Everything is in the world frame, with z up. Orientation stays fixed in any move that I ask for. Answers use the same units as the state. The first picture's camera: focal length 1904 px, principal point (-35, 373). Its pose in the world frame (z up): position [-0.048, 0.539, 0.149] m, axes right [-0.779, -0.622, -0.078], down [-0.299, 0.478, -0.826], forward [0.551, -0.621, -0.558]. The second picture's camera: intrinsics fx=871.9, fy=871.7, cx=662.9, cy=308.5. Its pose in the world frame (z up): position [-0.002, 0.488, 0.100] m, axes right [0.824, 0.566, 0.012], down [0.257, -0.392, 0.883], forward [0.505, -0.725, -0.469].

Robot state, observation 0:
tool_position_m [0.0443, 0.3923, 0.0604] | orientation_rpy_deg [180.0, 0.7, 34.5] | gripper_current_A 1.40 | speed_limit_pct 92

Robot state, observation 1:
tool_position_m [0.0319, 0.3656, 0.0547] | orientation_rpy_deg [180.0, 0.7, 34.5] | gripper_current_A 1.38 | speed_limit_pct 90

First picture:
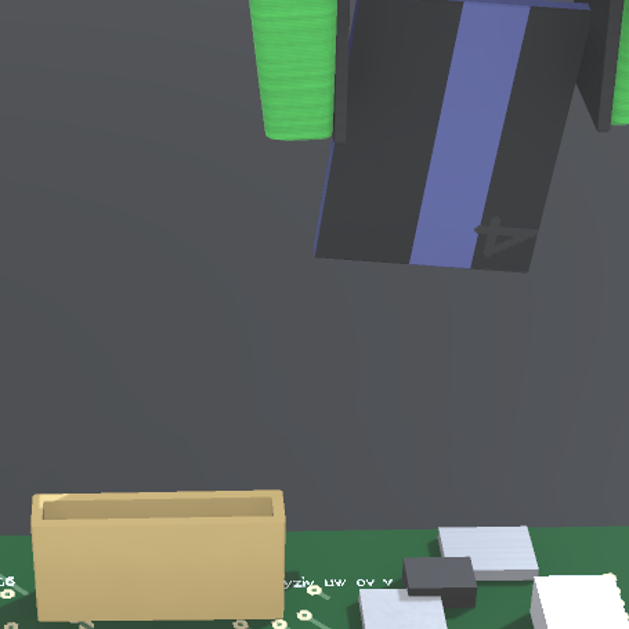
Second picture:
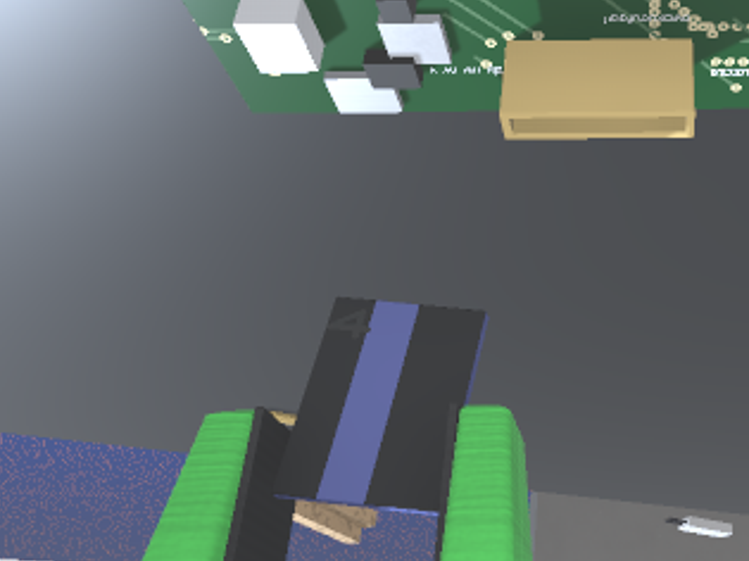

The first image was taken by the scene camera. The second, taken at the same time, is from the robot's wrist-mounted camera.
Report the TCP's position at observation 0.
[0.0443, 0.3923, 0.0604]
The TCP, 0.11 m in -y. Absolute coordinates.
[0.0319, 0.2556, 0.0547]
